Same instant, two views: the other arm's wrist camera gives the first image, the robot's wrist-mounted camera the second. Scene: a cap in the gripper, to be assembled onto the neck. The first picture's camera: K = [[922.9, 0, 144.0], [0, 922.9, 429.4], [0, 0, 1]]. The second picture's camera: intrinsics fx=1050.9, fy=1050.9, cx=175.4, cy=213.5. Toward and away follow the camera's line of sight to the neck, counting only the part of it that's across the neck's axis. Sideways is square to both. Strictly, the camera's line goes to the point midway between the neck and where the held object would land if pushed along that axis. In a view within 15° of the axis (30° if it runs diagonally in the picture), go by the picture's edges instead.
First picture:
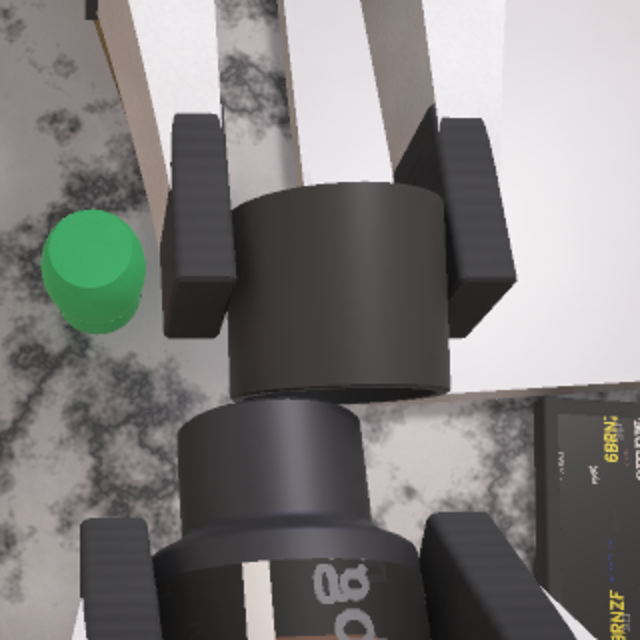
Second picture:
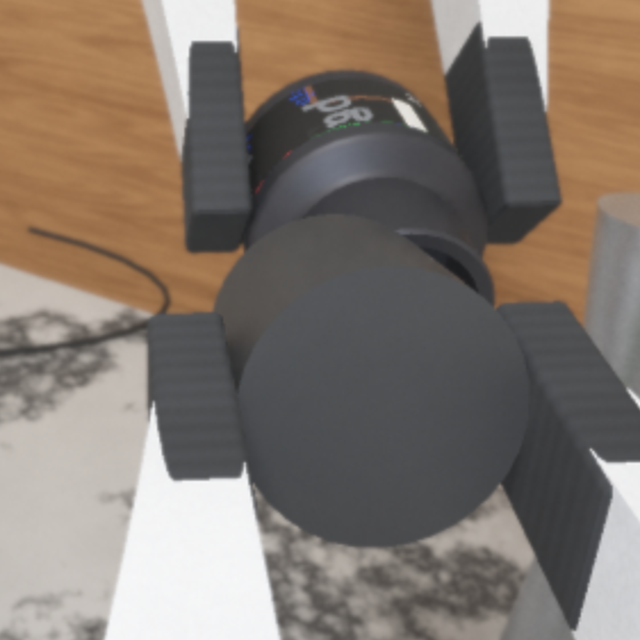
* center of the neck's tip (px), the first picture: (267, 429)
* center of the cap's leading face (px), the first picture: (337, 397)
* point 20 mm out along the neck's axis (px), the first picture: (256, 300)
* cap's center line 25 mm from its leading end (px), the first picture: (331, 220)
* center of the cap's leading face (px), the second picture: (329, 331)
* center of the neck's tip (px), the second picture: (400, 315)
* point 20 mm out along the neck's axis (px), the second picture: (445, 415)
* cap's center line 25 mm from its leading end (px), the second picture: (382, 408)
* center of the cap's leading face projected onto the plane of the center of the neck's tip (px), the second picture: (322, 312)
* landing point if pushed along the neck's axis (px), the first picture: (341, 427)

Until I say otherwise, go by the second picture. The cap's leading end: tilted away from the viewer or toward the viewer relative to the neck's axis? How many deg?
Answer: away, 15°

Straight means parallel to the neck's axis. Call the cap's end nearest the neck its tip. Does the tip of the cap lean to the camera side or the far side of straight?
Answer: It leans to the far side, by 15°.

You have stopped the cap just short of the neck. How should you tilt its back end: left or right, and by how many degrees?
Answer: Left, 7°

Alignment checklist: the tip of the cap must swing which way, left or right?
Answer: right

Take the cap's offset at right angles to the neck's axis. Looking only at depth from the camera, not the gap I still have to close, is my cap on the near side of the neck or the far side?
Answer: It's on the near side.

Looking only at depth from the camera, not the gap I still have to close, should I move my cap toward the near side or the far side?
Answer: Toward the far side.
